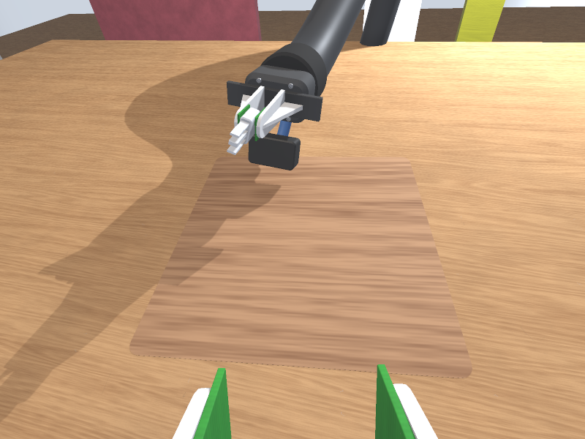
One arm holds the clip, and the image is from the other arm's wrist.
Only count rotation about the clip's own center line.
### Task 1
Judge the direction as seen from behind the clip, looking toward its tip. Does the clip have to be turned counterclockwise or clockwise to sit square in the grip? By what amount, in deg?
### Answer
13.1 degrees clockwise

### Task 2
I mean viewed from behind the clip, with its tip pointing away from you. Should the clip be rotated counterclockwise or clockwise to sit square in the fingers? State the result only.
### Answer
Clockwise

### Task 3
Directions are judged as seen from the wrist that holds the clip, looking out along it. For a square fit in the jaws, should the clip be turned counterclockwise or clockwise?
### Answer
Clockwise

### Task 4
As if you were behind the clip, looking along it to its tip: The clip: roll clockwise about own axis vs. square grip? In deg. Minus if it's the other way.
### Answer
-13.1
